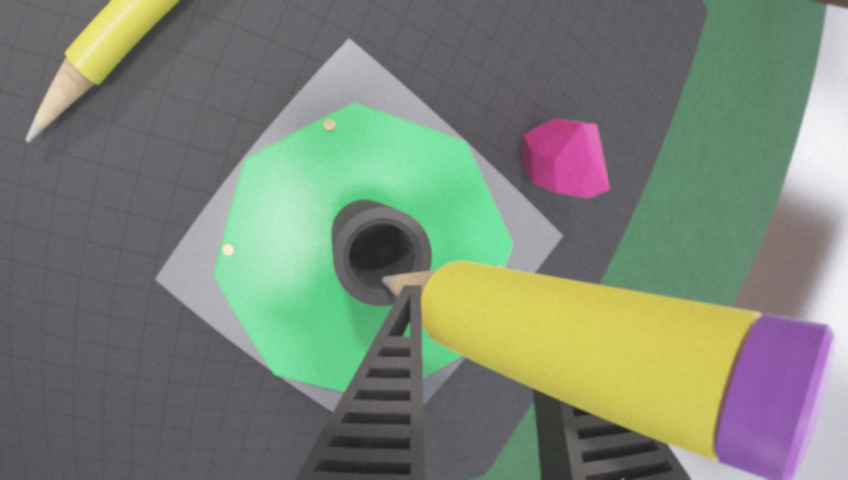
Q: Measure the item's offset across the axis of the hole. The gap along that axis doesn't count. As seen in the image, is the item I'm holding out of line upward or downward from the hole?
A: downward

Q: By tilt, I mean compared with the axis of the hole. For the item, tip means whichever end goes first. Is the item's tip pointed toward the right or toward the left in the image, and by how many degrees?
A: Toward the left, 18.5°

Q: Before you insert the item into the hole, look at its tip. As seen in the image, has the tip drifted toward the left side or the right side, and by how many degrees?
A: The left side, 18.5 degrees

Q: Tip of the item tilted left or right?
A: Left

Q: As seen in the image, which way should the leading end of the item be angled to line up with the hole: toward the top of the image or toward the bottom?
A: top

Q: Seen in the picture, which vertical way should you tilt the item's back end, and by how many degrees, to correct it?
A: Down, 2.5°
